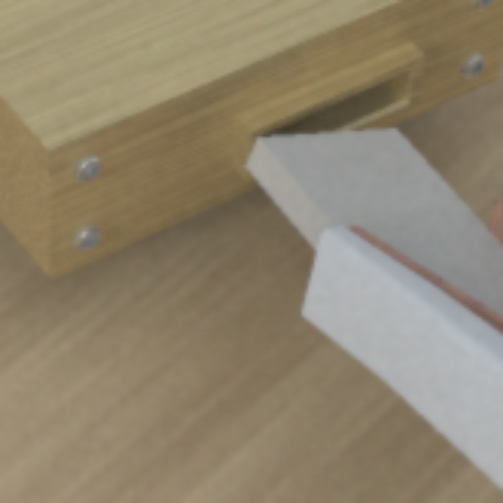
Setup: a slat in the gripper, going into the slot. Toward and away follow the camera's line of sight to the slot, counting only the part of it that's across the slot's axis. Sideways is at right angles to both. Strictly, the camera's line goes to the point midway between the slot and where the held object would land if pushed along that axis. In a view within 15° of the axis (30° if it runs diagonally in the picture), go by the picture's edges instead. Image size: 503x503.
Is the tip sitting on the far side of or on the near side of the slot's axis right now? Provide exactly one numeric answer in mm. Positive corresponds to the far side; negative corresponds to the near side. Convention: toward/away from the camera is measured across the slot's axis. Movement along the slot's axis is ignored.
-5.1
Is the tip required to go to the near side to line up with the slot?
no
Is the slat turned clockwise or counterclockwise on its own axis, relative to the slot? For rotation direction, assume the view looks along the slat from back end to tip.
clockwise
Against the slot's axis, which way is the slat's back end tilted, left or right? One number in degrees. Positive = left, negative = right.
3
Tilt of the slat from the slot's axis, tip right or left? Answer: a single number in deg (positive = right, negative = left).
3
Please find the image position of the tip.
(321, 146)
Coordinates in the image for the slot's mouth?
(337, 119)
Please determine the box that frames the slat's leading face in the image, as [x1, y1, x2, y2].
[244, 127, 395, 165]
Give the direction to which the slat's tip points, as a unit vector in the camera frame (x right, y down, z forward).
[-0.47, -0.68, 0.56]
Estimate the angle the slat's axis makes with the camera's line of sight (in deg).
54
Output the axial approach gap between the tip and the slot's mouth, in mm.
4.8
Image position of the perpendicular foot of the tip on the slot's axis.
(357, 139)
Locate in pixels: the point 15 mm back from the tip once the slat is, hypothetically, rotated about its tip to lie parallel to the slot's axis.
(388, 214)
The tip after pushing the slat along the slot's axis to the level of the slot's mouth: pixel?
(300, 125)
